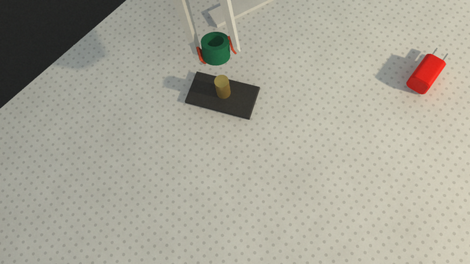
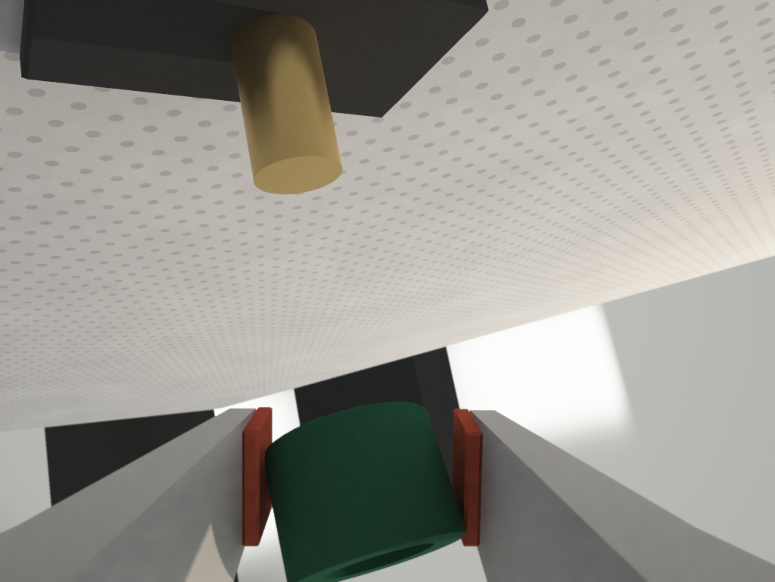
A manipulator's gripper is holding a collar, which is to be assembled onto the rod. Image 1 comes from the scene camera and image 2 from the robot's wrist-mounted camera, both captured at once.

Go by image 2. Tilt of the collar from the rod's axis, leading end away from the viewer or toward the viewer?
away
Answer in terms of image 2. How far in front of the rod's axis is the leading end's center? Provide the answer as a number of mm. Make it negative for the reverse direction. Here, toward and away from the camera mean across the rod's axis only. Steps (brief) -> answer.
Image 2: leading end at (346, 435), rod at (298, 176)
Image 1: leading end at (216, 56), rod at (221, 81)
Let g be the gap along the axis, d the offset away from image 2's camera, and s the offset to the right in image 2
s ≈ 0.1 mm
In image 2 it looks 41.4 mm out along the axis: 0.92 g + 0.4 d = 41.4
In image 1 it looks 24.6 mm out along the axis: 0.5 g - 0.87 d - 0.01 s = 24.6
Solving: g = 45.8 mm, d = -1.9 mm
So: 1.9
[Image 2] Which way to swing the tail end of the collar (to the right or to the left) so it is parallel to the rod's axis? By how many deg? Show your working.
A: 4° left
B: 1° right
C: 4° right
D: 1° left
Leading end at (346, 435)
10 mm back along its center line: (363, 497)
If it were straight, that would be at (358, 499)
The difference has a component of 4.8 px to the right
At about 6.48 px/mm, that's 4.8 / 6.48 = 0.7 mm
Its tail end leans asin(0.7 / 10) = 4° that way, so its leading end points to the left
So: A
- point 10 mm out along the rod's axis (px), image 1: (220, 76)
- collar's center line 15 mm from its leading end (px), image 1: (215, 44)
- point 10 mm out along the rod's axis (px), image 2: (308, 229)
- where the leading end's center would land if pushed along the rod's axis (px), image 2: (298, 171)
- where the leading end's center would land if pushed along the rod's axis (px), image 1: (221, 79)
